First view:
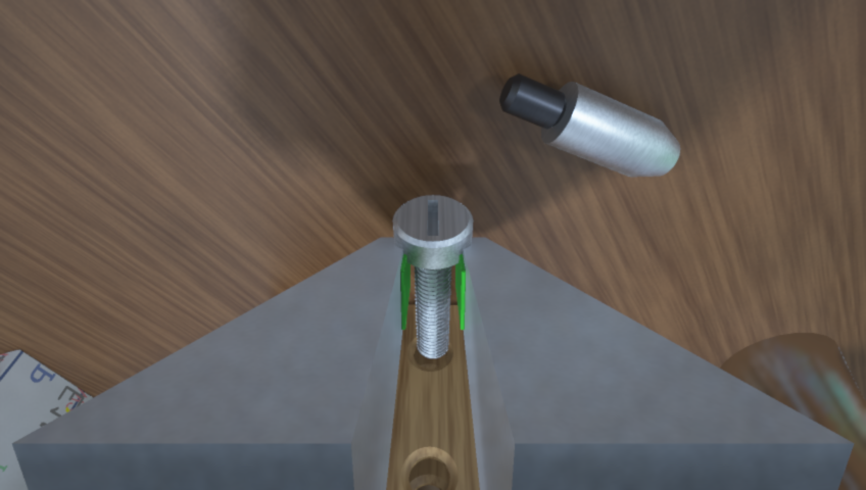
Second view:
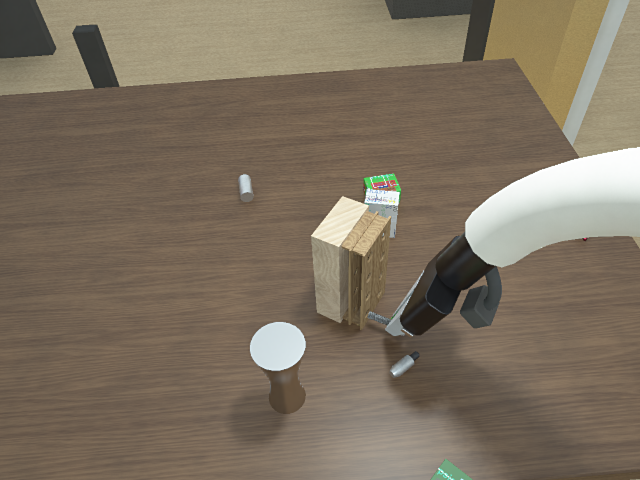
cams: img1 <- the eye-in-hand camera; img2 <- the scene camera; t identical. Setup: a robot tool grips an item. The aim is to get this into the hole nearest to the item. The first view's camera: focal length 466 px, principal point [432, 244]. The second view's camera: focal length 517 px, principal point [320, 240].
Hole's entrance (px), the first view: [430, 351]
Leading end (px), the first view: [432, 345]
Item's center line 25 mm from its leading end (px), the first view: [432, 292]
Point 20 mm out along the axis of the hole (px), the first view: [431, 309]
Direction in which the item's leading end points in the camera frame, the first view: [0.00, 0.73, 0.69]
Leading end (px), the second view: [369, 314]
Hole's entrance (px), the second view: [367, 313]
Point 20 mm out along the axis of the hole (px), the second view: [381, 319]
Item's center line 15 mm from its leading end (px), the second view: [379, 318]
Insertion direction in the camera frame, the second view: [-0.86, -0.34, 0.37]
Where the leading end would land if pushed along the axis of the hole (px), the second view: [367, 313]
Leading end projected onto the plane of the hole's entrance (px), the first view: [432, 351]

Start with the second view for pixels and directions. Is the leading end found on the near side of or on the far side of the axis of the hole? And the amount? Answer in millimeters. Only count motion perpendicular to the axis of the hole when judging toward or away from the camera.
0.2 mm to the near side

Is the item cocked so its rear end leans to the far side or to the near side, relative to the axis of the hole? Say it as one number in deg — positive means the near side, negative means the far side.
1.1
